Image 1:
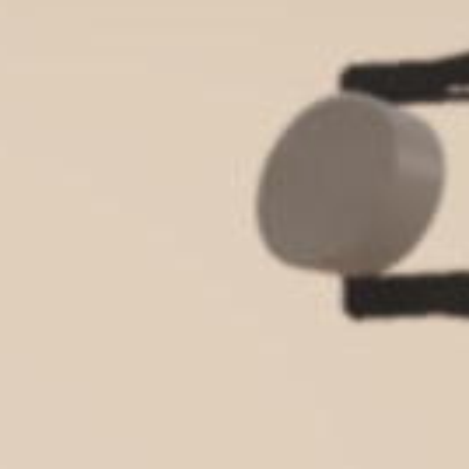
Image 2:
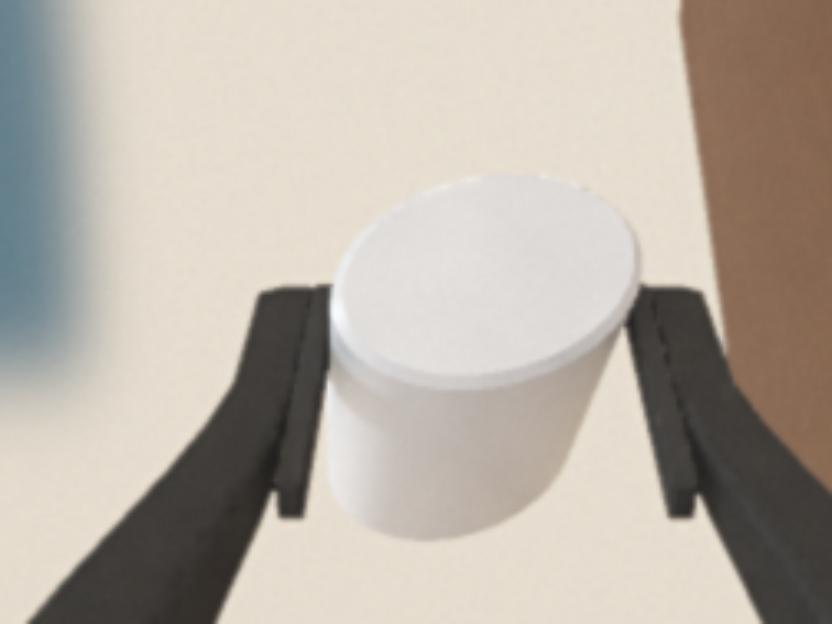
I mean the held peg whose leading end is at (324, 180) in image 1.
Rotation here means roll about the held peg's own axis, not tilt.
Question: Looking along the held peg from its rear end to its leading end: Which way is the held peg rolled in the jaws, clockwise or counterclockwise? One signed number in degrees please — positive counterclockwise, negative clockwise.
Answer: 27
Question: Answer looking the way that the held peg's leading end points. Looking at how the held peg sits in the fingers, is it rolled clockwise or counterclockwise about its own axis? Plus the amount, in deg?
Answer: 27 degrees counterclockwise
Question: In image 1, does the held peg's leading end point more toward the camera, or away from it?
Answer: Toward
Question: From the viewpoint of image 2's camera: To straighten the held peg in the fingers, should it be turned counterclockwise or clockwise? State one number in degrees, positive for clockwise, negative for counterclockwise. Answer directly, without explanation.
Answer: 27
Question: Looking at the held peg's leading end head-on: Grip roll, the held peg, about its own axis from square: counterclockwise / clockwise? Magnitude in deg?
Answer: 27 degrees clockwise
